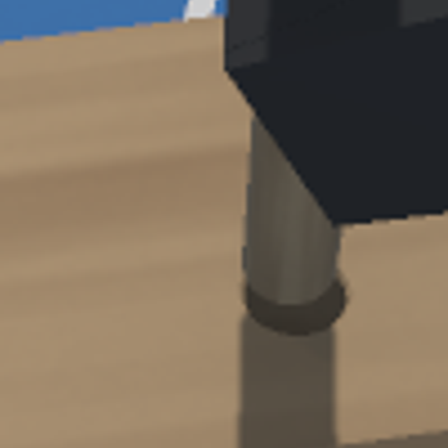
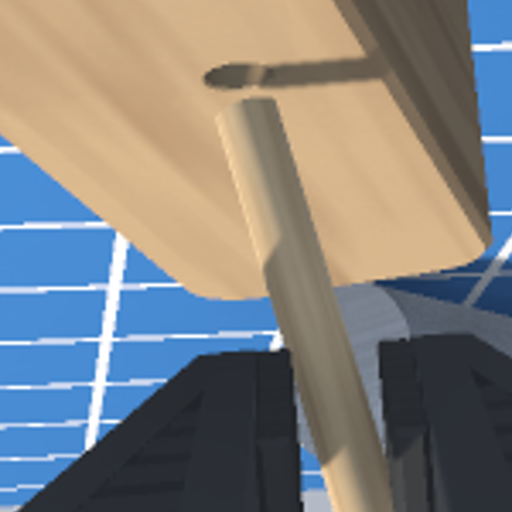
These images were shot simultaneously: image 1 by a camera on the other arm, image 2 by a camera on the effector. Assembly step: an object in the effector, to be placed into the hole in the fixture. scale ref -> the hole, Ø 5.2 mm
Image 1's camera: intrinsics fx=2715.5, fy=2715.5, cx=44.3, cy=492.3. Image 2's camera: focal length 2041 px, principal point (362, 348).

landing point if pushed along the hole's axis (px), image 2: (243, 79)
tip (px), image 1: (289, 263)
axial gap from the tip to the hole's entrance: 2.5 mm
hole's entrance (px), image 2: (239, 77)
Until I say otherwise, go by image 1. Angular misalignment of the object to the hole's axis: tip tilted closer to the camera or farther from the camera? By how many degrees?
farther, 12°
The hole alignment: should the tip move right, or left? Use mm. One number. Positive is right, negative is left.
+0.4
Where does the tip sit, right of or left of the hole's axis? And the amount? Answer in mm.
left, 0.4 mm
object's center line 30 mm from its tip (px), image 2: (361, 488)
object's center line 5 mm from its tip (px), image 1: (295, 210)
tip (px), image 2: (246, 110)
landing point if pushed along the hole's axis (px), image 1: (286, 297)
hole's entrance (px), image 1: (295, 293)
